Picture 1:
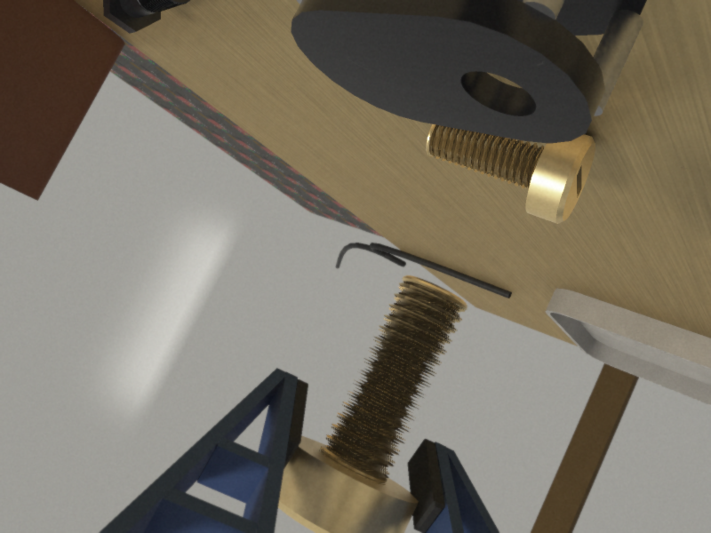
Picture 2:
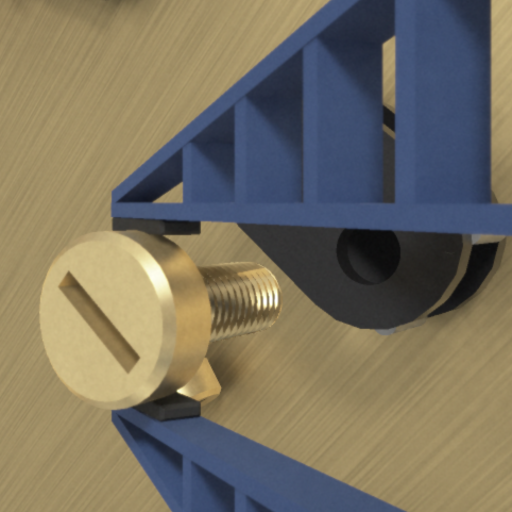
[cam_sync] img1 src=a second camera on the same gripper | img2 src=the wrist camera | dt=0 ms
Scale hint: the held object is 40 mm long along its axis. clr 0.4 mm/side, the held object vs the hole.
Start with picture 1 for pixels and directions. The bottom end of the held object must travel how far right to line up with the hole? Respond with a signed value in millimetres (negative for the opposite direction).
-4.5

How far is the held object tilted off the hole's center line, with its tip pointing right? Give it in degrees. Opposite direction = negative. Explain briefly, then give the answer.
Tip at [435, 290]
30 mm back along its center line: [354, 461]
If it were straight, that would be at [355, 460]
The difference has a component of 0.1 px right
At about 6.41 px/mm, that's 0.1 / 6.41 = 0.0 mm
Its tail end leans asin(0.0 / 30) = 0° that way
Final answer: 0

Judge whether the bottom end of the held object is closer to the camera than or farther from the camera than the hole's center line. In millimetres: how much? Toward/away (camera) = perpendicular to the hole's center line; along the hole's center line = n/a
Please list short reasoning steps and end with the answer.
Picture 1: tip at [435, 290], hole at [497, 94]
Picture 2: tip at [251, 296], hole at [367, 251]
Let g be the gap along the axis, d the offset away from picture 1's camera, and s the offset to the right in picture 1
s ≈ 4.5 mm
In picture 1 it looks 31.9 mm out along the axis: 0.92 g + 0.4 d - 0.01 s = 31.9
In picture 2 it looks 19.1 mm out along the axis: 0.4 g + 0.91 d - 0.13 s = 19.1
Solving: g = 31.3 mm, d = 7.9 mm
Final answer: Farther, 7.9 mm

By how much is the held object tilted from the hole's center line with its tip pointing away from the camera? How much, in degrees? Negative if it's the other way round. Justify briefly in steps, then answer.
If it were straight, the held object would be seen about 83° from end-on
It's seen about 81° from end-on
Its tail end leans 83 - 81 = 2° closer to the camera, so its tip points farther from the camera
Final answer: 2
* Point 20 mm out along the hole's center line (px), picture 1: [444, 206]
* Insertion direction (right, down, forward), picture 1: [0.44, -0.89, 0.11]
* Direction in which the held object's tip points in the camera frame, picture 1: [0.44, -0.89, 0.15]
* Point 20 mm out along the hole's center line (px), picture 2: [319, 256]
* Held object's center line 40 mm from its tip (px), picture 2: [97, 320]
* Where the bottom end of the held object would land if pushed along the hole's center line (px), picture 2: [335, 283]
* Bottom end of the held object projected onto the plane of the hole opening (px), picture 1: [514, 123]

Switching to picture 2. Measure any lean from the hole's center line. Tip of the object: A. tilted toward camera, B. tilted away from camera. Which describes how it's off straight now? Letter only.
B
